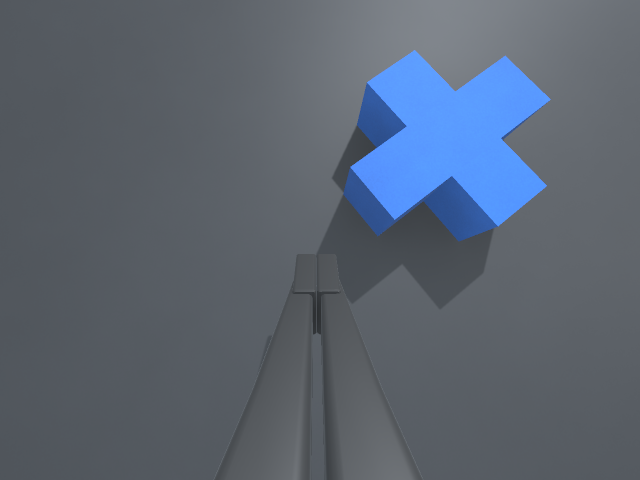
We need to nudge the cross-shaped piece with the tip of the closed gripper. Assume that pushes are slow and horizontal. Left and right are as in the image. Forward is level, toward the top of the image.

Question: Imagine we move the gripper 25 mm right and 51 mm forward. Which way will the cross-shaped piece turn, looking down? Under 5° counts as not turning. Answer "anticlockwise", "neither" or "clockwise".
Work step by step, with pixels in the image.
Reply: The push goes from [316, 274] to [375, 153].
In the image, it goes mostly up.
The center of mass is at [438, 151]. Projected to the push's height, it's at [447, 139].
The push's line passes left of the center of mass.
Pushing up, left of the center of mass, turns it clockwise.
Answer: clockwise

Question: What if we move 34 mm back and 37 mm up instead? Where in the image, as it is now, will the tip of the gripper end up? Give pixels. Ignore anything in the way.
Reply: [315, 409]
